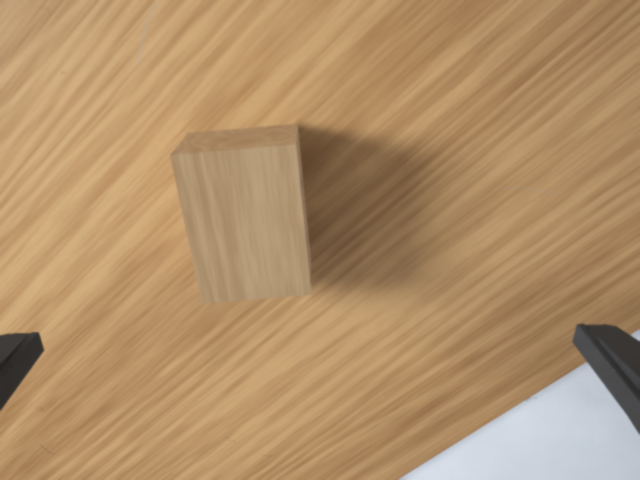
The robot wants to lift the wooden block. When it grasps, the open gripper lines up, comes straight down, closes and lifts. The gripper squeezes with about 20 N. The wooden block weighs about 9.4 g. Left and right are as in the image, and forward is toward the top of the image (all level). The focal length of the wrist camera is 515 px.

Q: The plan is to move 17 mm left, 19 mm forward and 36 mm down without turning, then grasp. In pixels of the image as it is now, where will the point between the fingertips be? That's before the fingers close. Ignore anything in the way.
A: (233, 173)

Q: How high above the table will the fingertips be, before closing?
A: 7 mm

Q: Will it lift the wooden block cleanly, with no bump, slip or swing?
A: Yes.

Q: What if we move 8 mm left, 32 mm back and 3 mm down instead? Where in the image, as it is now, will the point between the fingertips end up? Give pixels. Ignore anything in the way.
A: (272, 453)
